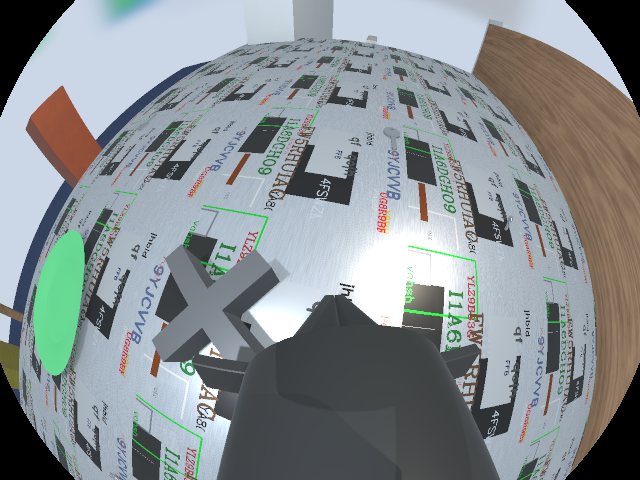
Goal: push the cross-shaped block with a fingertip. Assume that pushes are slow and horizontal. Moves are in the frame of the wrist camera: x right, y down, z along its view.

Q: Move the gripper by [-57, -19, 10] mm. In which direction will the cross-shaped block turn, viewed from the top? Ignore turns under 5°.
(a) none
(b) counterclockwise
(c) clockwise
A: b

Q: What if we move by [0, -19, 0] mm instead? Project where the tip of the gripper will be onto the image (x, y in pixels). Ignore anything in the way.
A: [335, 266]
